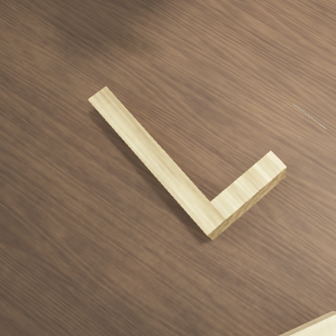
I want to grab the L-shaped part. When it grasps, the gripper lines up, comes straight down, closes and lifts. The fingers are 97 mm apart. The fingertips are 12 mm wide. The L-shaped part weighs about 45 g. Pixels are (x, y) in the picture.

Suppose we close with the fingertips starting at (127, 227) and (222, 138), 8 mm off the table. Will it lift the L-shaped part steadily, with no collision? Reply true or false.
true
